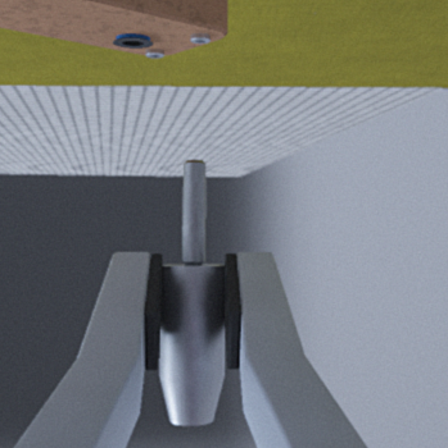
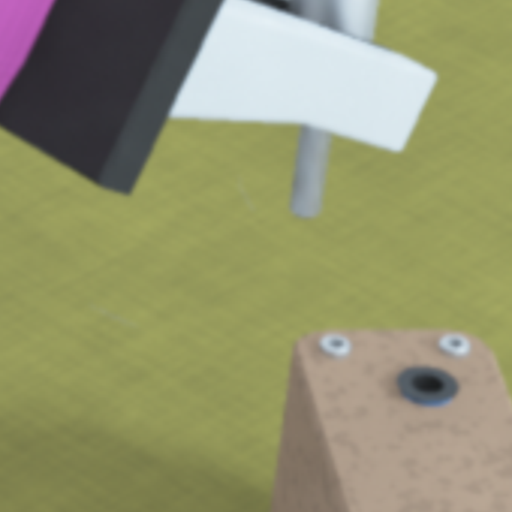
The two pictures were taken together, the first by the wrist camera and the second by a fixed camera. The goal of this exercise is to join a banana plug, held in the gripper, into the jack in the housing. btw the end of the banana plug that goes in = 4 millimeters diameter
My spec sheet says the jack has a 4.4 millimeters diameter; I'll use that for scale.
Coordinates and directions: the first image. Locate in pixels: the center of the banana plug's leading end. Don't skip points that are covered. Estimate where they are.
(194, 160)
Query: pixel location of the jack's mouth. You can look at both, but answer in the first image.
(133, 43)
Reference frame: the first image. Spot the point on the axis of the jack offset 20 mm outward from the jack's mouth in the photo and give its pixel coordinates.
(129, 140)
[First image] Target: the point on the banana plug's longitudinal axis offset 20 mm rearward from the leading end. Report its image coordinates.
(193, 277)
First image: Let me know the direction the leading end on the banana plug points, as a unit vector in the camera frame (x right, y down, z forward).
[0.00, -0.97, 0.22]
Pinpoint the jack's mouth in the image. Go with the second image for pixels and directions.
(427, 384)
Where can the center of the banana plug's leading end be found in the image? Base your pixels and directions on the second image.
(304, 212)
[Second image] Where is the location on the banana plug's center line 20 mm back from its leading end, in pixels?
(323, 76)
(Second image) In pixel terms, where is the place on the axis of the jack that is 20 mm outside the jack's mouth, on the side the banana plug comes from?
(448, 254)
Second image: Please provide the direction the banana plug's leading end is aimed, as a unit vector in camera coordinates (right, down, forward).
[-0.09, 0.87, 0.48]
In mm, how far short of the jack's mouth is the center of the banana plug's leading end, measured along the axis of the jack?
25.2 mm
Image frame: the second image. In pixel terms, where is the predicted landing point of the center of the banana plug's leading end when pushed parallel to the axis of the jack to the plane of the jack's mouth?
(282, 377)
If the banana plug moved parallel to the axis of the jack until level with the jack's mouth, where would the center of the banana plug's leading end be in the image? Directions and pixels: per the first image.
(196, 24)
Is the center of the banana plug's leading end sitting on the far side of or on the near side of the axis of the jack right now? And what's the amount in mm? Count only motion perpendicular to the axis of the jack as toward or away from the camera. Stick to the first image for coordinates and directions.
Near side, 14.6 mm
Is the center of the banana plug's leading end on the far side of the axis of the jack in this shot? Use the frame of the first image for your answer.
No
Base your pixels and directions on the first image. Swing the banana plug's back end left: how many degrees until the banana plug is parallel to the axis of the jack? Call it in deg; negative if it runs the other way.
0.0
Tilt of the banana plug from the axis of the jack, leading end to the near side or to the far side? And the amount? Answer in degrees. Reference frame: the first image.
0.0°
